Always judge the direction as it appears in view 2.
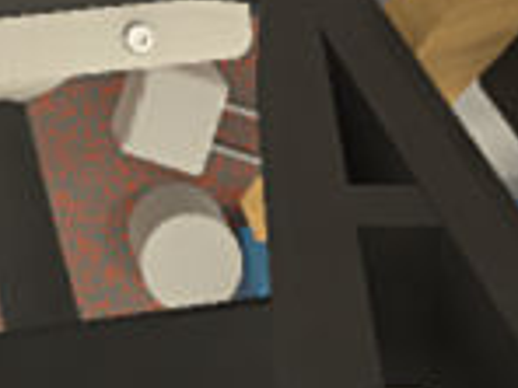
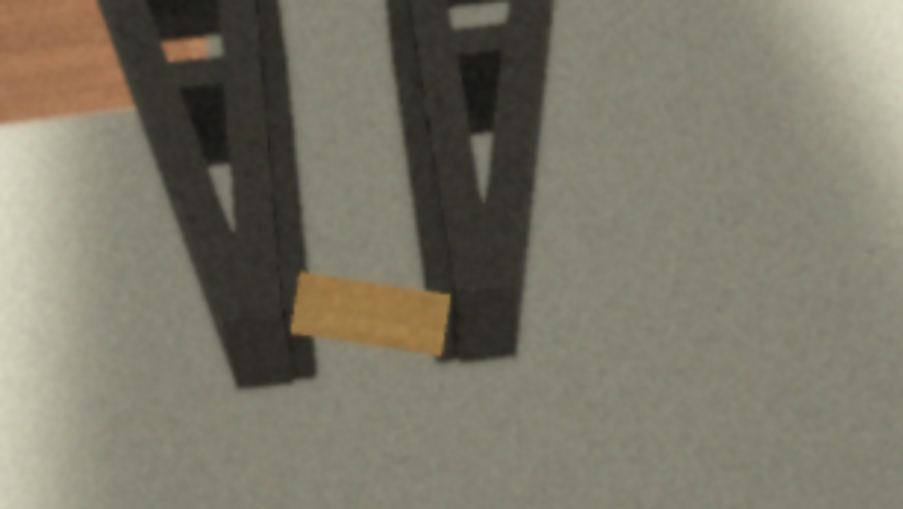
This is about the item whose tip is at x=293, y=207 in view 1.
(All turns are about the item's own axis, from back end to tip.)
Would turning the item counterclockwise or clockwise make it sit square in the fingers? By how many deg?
16° counterclockwise
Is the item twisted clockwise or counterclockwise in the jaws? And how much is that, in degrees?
16° clockwise
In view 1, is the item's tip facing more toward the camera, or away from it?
Away
